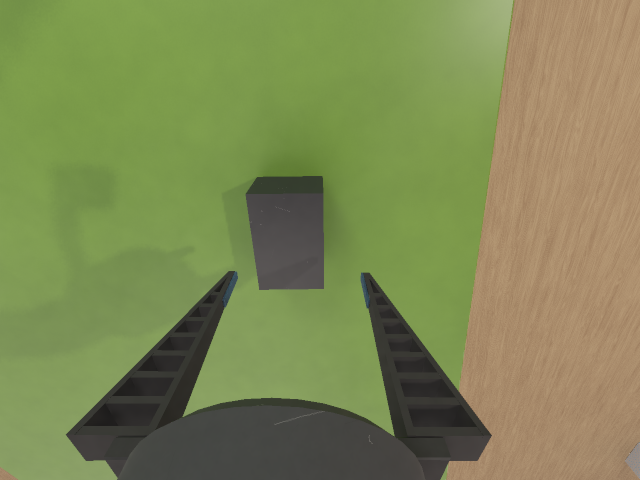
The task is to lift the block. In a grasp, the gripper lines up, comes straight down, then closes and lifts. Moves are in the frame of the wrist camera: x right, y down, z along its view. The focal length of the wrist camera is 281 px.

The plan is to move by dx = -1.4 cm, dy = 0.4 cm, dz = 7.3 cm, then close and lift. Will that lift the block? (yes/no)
yes
